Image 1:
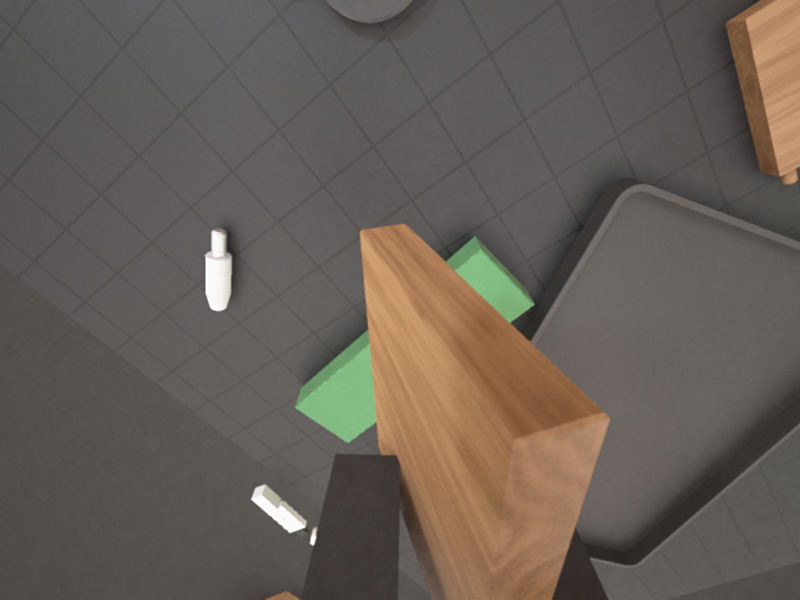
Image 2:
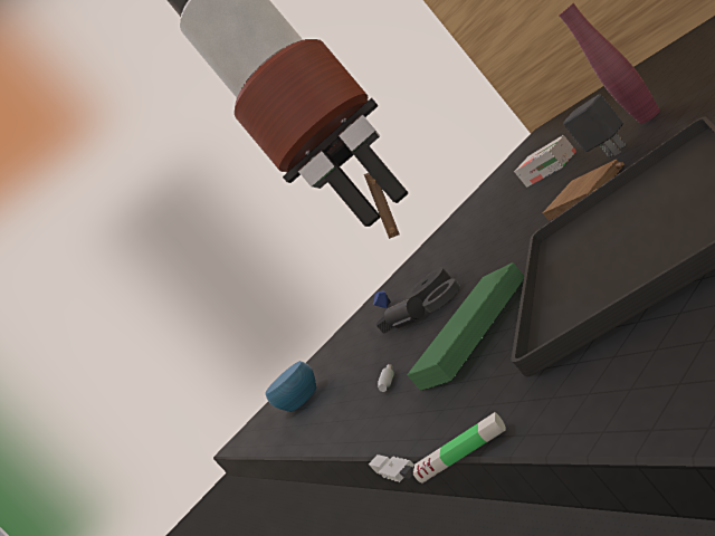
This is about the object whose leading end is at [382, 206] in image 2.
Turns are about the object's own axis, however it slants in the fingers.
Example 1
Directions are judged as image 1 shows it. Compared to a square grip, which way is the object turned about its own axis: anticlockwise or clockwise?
anticlockwise
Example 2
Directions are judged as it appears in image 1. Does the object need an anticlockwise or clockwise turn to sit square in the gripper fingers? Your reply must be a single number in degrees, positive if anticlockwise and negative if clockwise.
-19
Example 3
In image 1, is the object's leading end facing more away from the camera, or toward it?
away
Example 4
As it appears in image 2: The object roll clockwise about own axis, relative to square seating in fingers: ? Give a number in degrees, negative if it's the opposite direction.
19
